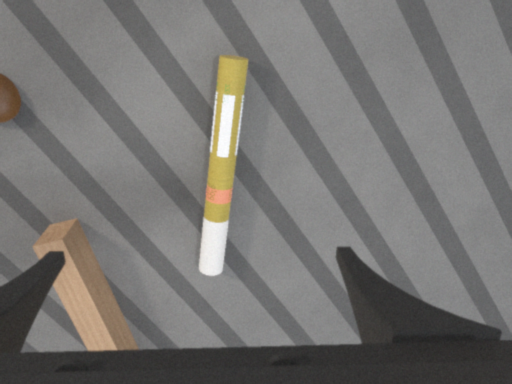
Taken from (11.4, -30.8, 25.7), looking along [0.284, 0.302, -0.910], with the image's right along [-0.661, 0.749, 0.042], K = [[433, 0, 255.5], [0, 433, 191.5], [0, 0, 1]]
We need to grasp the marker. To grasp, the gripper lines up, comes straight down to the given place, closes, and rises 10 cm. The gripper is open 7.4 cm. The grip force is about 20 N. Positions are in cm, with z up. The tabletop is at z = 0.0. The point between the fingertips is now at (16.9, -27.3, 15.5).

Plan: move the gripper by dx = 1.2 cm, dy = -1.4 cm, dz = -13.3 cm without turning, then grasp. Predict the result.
The fingers miss it, and close on air.

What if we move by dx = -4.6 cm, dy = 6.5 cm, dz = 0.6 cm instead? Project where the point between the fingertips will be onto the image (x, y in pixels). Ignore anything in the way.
(489, 284)

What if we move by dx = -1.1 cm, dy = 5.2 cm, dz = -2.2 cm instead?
(343, 281)

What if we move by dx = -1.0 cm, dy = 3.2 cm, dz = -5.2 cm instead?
(289, 210)
